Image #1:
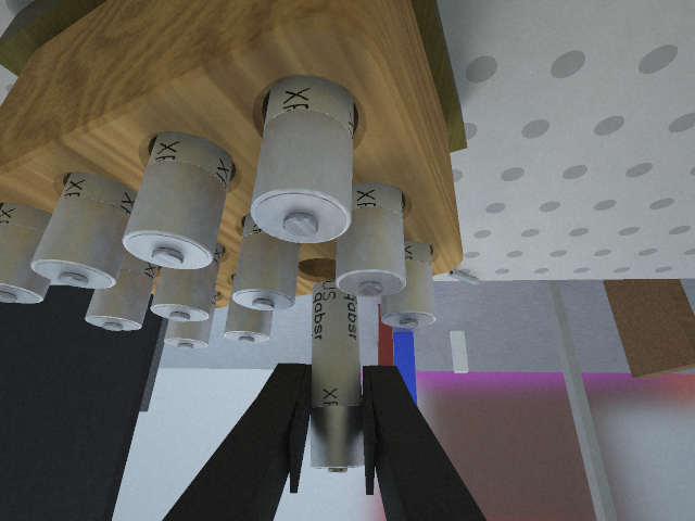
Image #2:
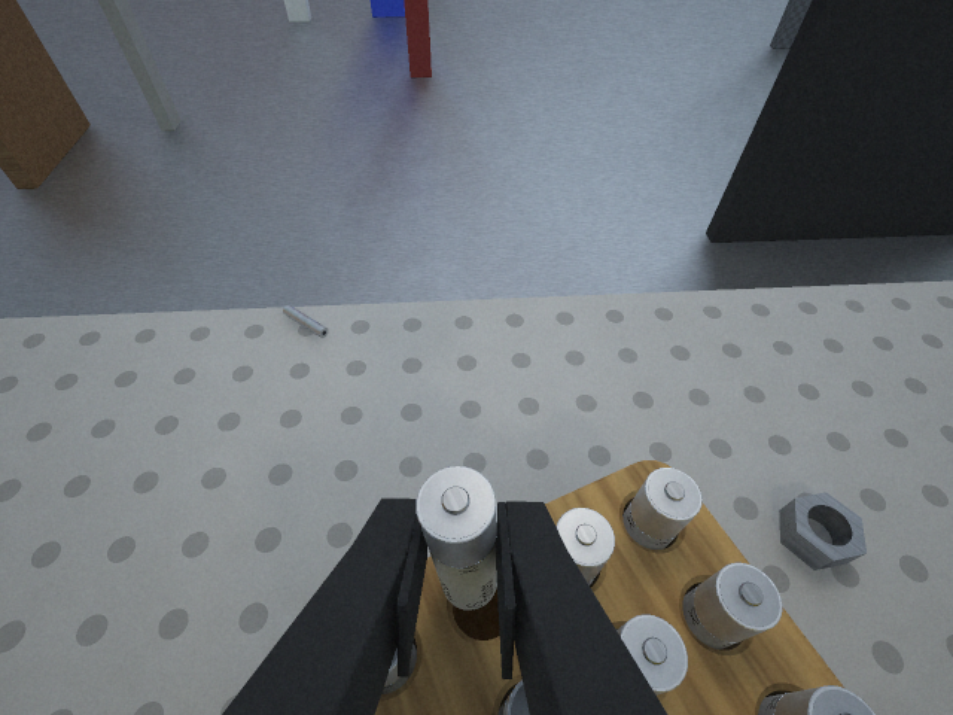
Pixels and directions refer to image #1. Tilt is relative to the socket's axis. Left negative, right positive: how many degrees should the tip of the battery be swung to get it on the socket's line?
3.2°
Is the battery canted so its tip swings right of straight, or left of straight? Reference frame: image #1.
Left
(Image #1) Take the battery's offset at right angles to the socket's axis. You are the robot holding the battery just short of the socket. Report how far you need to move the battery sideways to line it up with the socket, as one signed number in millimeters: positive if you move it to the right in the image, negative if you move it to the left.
-3.9 mm
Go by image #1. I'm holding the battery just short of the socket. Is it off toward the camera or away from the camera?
It's off away from the camera.
